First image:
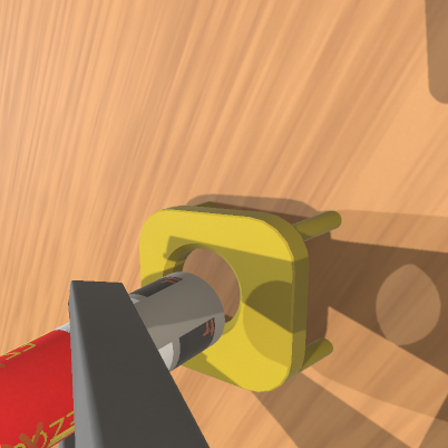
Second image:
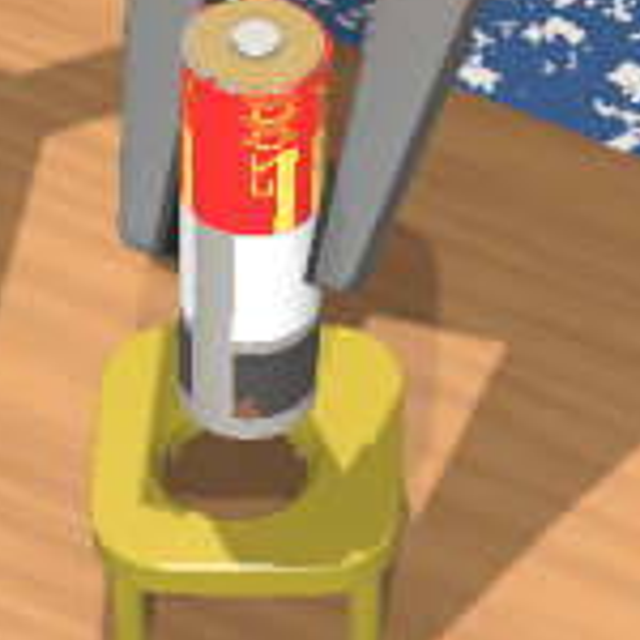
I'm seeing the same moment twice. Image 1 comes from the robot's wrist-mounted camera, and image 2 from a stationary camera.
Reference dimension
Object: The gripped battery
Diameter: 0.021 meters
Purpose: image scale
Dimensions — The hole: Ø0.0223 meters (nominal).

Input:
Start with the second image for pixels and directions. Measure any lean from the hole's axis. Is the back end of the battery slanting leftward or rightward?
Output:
It slants rightward.
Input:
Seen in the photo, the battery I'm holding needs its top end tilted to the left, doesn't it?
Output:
Yes
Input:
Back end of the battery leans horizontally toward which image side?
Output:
Right
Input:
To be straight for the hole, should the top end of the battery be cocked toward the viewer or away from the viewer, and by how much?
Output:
Toward the viewer, 4°
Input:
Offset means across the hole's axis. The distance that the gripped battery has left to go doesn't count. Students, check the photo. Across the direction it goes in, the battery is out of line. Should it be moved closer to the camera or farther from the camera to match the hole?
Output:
Closer
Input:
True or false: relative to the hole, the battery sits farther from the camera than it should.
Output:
True
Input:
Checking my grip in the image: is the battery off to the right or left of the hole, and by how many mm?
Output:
Right, 2.1 mm
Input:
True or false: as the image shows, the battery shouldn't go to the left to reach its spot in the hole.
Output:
False
